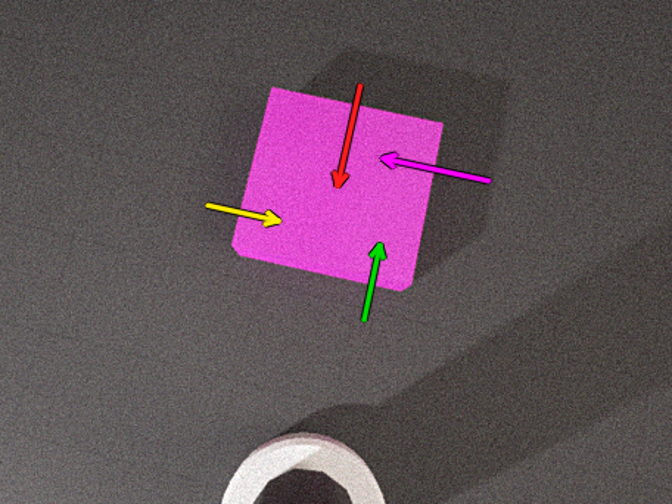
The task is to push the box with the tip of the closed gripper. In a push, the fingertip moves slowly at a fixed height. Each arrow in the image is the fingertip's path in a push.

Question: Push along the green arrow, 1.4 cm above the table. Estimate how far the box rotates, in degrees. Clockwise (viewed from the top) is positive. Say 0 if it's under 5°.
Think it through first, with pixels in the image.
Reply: The push goes from (364, 319) to (379, 245).
In the image, it goes mostly up.
The center of mass is at (337, 191).
The push's line passes right of the center of mass.
Pushing up, right of the center of mass, turns it counterclockwise.
Answer: -17
